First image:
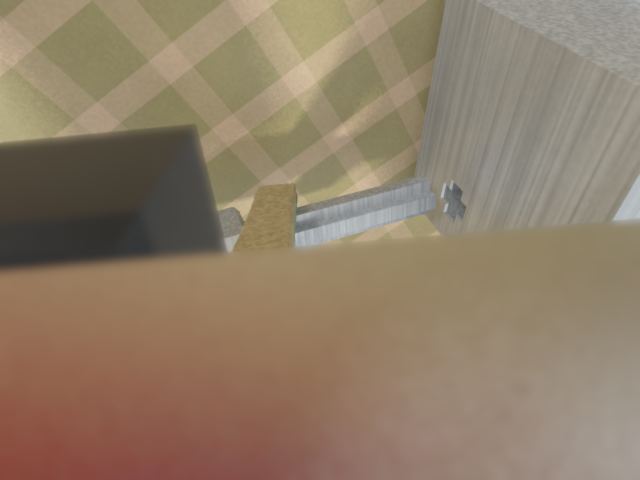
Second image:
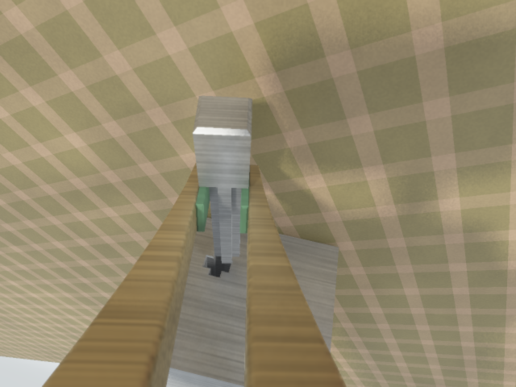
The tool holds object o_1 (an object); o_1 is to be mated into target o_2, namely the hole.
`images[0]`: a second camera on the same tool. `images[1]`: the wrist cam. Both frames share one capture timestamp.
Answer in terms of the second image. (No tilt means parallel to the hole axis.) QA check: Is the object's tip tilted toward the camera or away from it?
The tip is tilted 2° away from the camera.

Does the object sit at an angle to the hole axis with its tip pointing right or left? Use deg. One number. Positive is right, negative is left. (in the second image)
2

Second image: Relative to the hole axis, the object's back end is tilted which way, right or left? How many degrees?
left, 2°

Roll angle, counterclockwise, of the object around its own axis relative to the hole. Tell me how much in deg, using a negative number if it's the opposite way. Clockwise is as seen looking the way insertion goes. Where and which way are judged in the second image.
11

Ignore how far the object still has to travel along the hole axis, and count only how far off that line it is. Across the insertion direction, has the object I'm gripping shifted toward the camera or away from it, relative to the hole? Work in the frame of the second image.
It has shifted away from the camera.

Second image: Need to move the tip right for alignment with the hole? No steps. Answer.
no
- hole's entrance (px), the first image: [452, 202]
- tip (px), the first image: [425, 194]
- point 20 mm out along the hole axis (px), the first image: [383, 218]
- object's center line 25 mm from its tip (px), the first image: [335, 218]
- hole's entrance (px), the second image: [217, 263]
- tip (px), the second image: [227, 252]
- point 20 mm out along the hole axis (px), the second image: [217, 236]
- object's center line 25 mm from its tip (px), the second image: [226, 215]
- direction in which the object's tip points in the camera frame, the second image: [-0.05, 0.60, 0.80]
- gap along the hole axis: 0.76 cm
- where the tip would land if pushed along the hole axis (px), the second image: [226, 261]
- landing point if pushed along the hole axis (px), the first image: [451, 188]
